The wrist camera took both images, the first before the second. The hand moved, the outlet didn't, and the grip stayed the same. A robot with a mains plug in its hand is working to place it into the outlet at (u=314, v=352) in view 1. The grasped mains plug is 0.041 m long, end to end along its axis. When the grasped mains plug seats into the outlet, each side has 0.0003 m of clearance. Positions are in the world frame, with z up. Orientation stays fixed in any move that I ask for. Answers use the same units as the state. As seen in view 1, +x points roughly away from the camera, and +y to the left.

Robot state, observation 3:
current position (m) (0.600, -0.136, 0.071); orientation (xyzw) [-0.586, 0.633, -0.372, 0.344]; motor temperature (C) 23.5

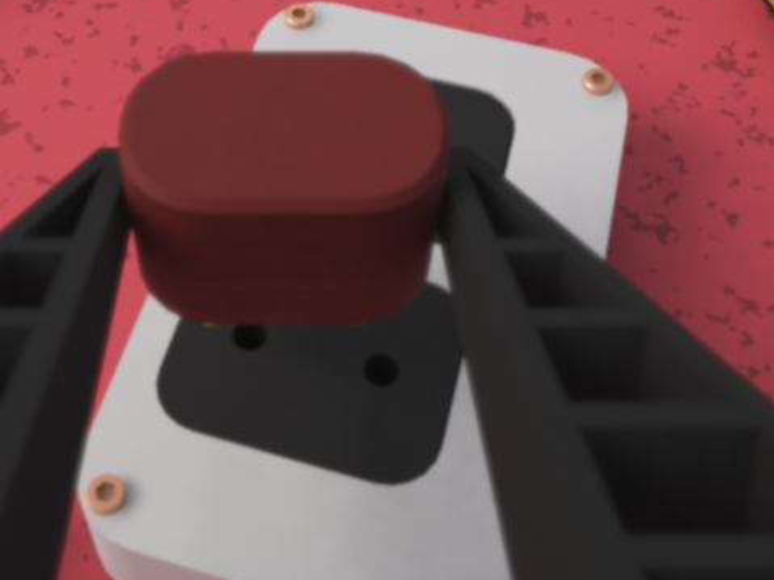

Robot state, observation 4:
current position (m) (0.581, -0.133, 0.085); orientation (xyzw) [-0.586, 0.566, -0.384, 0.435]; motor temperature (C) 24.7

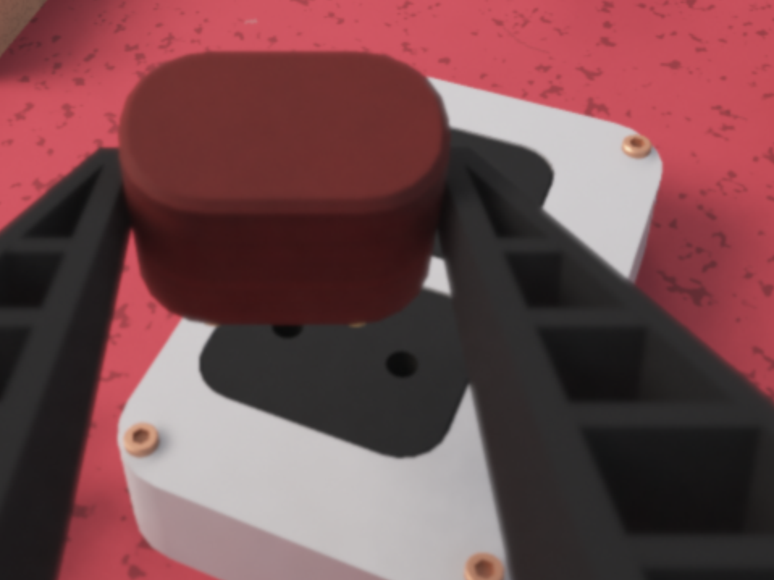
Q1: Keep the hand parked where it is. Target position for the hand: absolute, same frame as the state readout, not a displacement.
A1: (0.581, -0.133, 0.085)

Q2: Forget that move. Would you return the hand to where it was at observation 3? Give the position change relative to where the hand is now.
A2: (0.019, -0.003, -0.014)
